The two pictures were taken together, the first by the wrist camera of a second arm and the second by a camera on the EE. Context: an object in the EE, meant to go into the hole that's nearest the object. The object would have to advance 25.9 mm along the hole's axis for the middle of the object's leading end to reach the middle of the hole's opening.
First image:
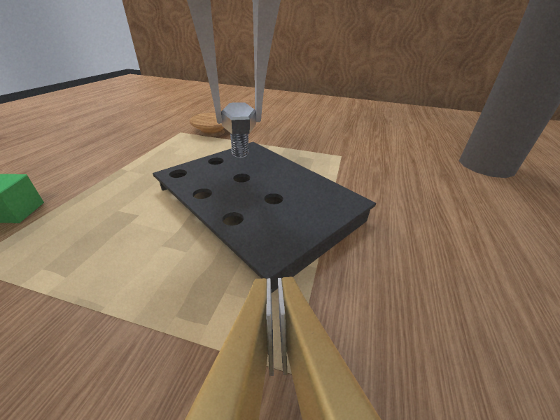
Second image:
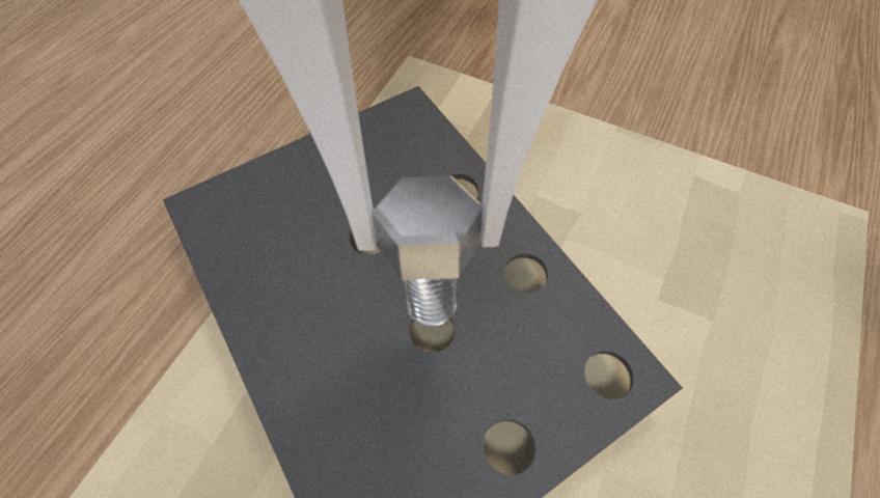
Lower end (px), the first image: (240, 153)
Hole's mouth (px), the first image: (241, 177)
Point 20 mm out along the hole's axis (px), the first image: (240, 159)
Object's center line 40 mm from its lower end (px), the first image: (238, 114)
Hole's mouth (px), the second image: (432, 330)
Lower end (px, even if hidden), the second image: (431, 306)
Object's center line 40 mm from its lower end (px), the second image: (427, 215)
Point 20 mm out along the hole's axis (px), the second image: (431, 309)
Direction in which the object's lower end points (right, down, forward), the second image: [0.01, 0.67, 0.74]
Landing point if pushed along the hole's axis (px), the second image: (432, 333)
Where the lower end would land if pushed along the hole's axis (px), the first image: (241, 177)

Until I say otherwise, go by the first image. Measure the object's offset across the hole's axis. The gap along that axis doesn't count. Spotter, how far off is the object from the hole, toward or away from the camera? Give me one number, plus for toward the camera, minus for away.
-1.4 mm

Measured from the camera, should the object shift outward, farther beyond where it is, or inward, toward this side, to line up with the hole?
Inward

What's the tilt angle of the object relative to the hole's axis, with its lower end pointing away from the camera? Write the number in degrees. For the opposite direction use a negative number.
13

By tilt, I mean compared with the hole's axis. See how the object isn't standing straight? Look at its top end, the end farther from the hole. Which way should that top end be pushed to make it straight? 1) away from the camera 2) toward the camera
1

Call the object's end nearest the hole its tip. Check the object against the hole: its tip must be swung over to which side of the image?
Right

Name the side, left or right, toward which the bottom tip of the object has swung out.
left

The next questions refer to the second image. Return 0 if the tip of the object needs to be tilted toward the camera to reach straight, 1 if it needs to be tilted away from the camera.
1
